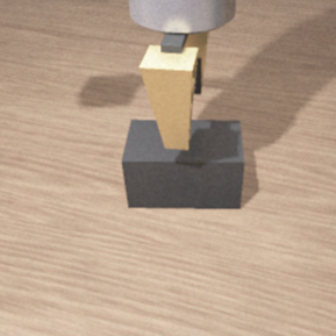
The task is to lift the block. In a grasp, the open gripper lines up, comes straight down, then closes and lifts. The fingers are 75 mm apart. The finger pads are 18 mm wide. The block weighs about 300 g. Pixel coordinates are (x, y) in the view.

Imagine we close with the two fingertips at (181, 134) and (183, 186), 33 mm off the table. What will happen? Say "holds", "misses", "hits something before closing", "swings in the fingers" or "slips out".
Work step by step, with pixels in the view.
Way in: clear.
The fingers overlap it by 21 mm from their tips.
Width at the pads: 62 mm
Once gripped, the pads press on it head-on.
Weight: about 300 g
Center of mass: (184, 163), 3 mm horizontally from the middle of where it's gripped
The pads can hold that.
Answer: holds
